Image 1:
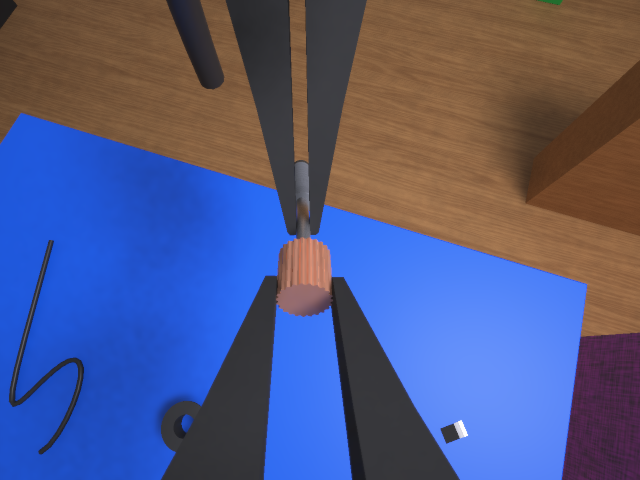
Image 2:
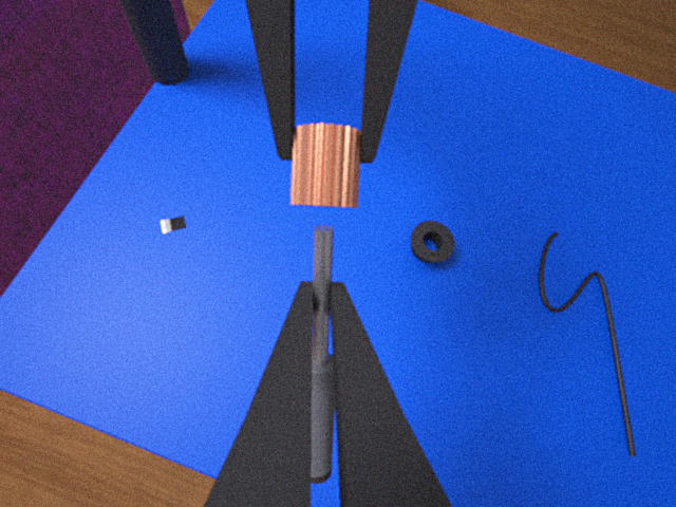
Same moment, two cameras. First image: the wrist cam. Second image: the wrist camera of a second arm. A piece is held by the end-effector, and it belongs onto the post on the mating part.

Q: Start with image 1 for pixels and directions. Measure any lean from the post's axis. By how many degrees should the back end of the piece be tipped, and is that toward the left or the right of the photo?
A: 2°, toward the right.
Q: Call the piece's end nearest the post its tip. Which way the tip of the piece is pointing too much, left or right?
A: It points too much to the right.
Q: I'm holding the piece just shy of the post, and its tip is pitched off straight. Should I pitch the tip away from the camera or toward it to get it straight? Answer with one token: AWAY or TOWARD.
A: AWAY
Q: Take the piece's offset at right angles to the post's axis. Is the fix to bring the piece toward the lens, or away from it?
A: Away from the lens, 2.9 mm.
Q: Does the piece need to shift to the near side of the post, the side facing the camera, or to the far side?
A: far
